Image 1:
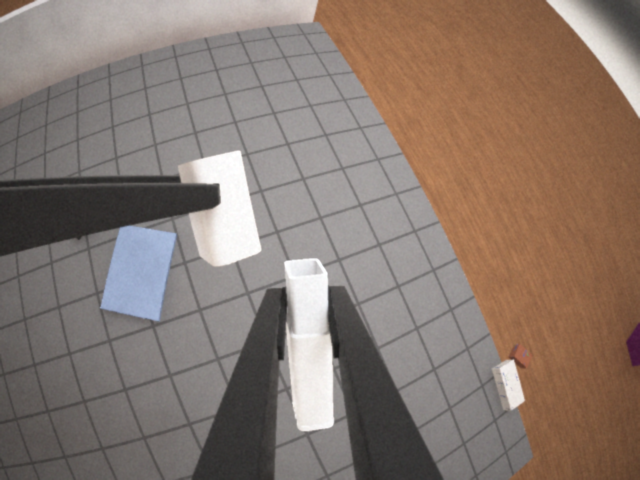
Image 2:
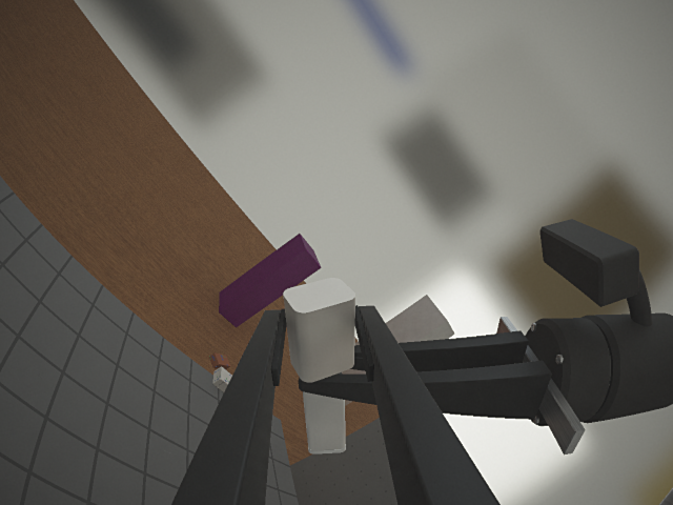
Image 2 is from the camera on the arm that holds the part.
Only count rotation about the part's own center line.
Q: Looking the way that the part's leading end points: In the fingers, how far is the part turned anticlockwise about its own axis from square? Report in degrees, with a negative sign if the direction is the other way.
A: 23
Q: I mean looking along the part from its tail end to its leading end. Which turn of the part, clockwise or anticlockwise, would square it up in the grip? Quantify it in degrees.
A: clockwise, 23°
